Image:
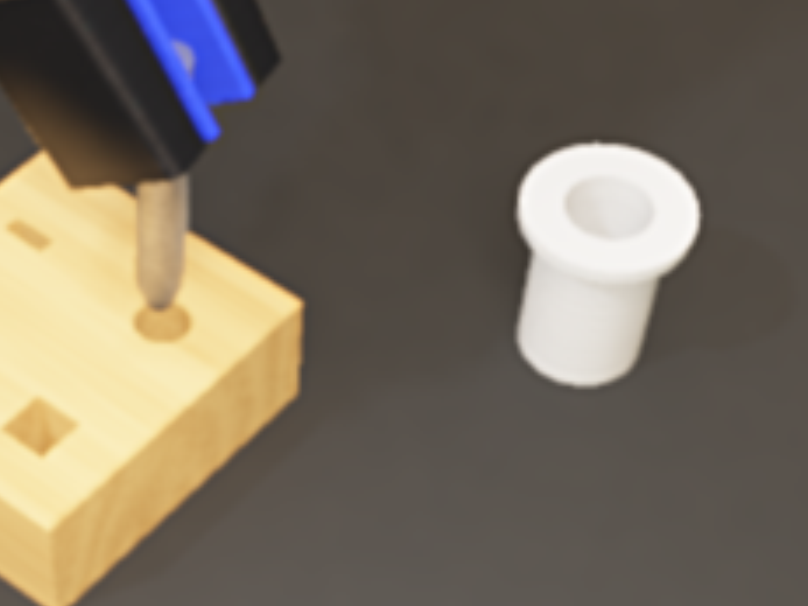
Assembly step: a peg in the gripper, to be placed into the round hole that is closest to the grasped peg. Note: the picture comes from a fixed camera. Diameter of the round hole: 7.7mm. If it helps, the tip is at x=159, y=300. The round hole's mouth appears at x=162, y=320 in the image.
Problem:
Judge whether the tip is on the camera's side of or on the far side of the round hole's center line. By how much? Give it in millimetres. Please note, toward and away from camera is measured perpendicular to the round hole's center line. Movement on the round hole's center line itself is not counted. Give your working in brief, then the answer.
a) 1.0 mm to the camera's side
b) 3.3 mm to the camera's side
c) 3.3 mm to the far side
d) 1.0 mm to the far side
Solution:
Tip at x=159, y=300, round hole at x=162, y=320
Gap along the axis ≈ 0.2 mm
Pushed straight in, it lands at x=159, y=302
Its miss has a component of 18.5 px away from the camera
Scale that way ≈ 5.55 px/mm
Offset = 18.5 / 5.55 = 3.3 mm
So: c
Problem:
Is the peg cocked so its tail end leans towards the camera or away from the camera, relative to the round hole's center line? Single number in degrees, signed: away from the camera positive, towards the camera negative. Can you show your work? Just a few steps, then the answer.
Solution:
If it were straight, the peg would be seen about 44° from end-on
It's seen about 44° from end-on
Its tail end leans 44 - 44 = 0°
So: 0
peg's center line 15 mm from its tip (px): x=161, y=218
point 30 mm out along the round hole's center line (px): x=158, y=147
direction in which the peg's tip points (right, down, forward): [-0.06, 0.53, 0.85]
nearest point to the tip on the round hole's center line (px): x=162, y=319
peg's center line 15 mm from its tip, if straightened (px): x=157, y=218
